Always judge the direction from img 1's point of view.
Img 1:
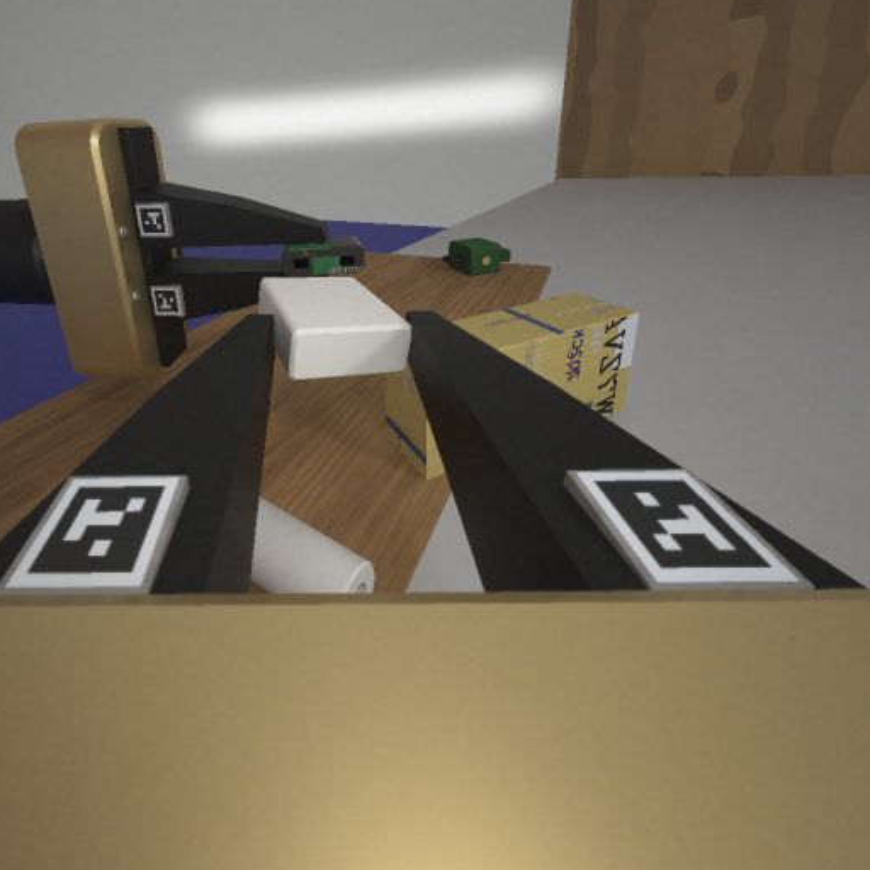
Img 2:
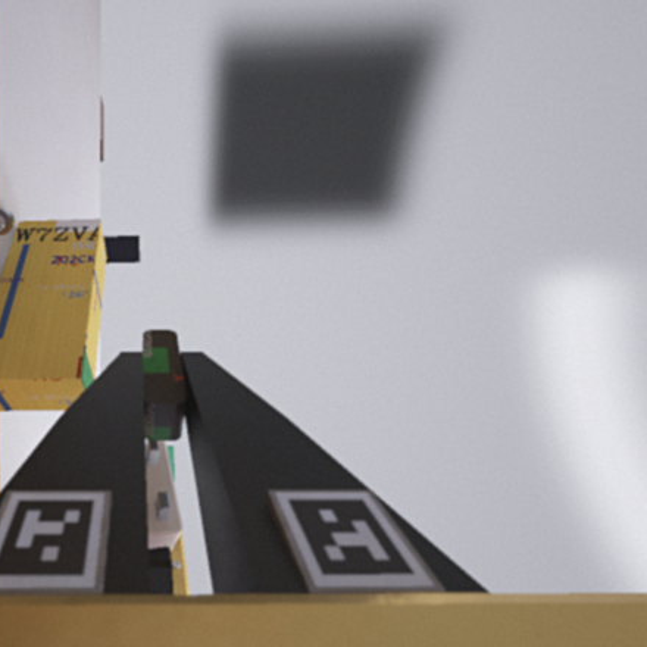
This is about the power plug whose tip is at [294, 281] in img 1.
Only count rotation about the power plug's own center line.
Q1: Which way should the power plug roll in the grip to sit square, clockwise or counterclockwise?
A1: Counterclockwise
